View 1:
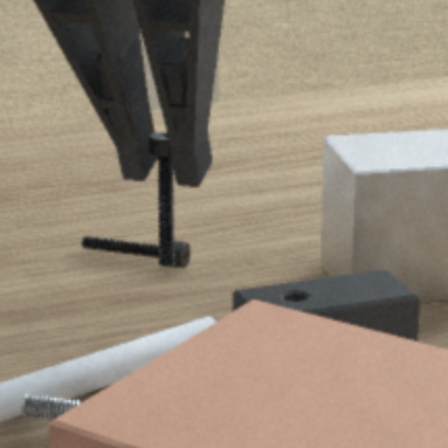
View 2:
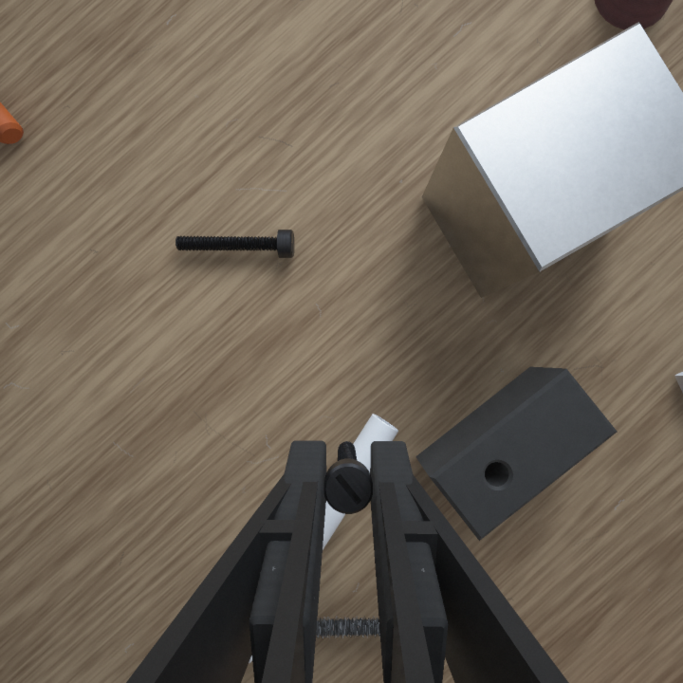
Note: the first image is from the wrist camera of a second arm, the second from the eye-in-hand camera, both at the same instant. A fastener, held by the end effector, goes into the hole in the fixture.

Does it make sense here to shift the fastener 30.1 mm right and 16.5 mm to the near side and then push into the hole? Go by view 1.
Yes. It's already straight, so go ahead.

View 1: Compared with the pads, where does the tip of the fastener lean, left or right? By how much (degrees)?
left, 1 degree
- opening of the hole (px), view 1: [295, 295]
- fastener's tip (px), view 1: [166, 264]
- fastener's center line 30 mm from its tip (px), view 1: [165, 141]
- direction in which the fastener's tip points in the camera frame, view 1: [-0.03, 0.90, 0.44]
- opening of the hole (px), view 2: [497, 475]
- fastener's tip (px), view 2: [346, 449]
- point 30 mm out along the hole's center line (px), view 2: [564, 527]
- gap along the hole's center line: 1.3 mm
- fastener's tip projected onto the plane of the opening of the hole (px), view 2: [346, 448]
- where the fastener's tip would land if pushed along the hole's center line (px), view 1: [166, 269]

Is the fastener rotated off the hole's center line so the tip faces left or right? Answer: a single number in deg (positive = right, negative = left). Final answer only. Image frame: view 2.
-1
